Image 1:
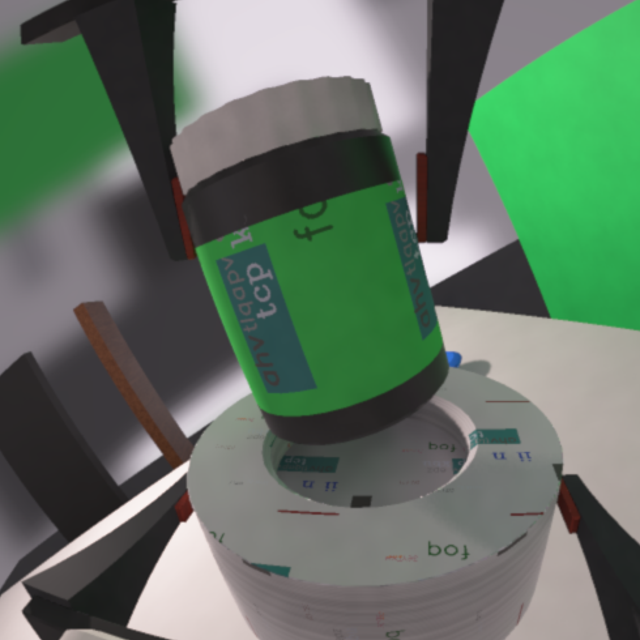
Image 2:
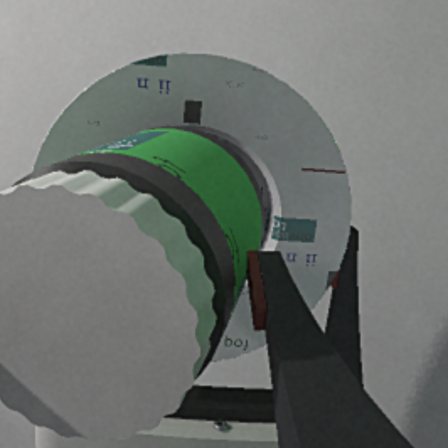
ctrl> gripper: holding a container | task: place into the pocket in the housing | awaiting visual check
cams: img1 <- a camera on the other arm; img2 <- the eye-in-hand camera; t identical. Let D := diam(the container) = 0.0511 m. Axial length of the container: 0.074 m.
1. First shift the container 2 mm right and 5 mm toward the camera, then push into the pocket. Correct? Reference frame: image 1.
No. Tilt the container's back end 14° right, pivoting on its leading end. Then make that move, and slide it straight in.
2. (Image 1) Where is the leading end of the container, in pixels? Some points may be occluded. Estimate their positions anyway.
[357, 393]
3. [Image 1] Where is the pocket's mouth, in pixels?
[369, 434]
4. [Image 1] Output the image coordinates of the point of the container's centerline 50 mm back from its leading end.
[297, 210]
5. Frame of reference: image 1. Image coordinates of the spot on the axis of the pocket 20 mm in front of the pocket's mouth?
[363, 367]
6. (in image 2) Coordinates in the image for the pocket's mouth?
[186, 219]
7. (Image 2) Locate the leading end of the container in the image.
[176, 214]
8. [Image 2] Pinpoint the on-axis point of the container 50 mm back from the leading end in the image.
[111, 275]
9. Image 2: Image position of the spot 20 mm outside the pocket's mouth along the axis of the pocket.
[185, 240]
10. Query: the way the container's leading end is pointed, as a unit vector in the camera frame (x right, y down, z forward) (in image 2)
[0.25, -0.11, 0.96]
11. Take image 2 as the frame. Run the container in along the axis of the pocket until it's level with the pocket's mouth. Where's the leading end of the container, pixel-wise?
[177, 204]
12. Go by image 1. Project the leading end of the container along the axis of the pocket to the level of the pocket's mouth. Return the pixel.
[360, 425]
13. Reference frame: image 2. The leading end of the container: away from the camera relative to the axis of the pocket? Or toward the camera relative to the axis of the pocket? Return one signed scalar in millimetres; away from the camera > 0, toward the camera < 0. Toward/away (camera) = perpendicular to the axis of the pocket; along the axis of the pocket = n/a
-5
